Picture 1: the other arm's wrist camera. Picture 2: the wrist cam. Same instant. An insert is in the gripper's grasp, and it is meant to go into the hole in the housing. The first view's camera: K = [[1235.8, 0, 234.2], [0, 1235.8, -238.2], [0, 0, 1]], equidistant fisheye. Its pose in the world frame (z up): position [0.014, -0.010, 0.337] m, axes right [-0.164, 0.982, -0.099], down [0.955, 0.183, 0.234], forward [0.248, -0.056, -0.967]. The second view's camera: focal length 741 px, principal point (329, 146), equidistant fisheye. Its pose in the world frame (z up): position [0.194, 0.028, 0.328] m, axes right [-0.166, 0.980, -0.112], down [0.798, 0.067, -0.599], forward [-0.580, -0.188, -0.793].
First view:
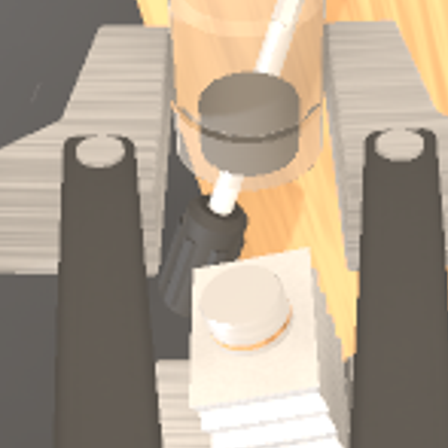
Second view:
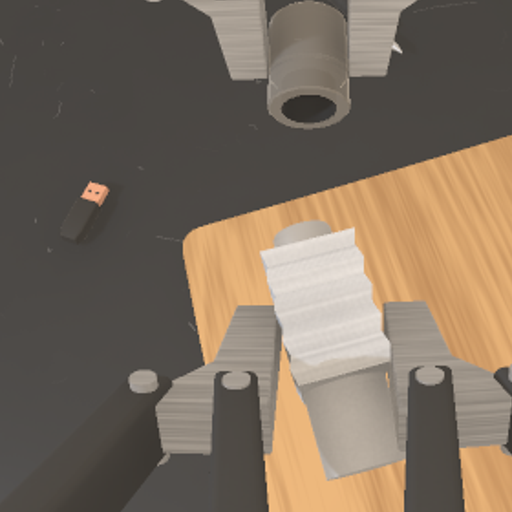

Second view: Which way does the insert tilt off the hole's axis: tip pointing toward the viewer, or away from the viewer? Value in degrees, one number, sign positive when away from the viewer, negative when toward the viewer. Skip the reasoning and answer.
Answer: 0.4

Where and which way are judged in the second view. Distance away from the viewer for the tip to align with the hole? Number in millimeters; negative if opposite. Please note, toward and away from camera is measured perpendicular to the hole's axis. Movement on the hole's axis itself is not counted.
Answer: -0.7

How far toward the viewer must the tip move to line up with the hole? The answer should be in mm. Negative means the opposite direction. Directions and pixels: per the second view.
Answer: 0.7

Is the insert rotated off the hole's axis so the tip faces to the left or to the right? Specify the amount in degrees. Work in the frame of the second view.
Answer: left, 13.9 degrees

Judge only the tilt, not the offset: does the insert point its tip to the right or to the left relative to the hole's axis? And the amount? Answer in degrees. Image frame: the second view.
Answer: left, 13.9 degrees
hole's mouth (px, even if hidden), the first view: (249, 143)
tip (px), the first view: (239, 294)
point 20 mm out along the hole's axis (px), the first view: (252, 255)
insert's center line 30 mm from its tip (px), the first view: (291, 416)
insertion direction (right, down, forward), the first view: [-0.02, -0.92, -0.39]
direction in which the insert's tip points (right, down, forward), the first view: [-0.26, -0.89, -0.38]
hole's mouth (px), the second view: (308, 109)
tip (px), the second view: (301, 232)
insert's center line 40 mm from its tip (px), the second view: (355, 425)
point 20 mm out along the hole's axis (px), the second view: (309, 193)
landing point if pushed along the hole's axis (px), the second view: (300, 111)
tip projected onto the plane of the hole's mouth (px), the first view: (235, 140)
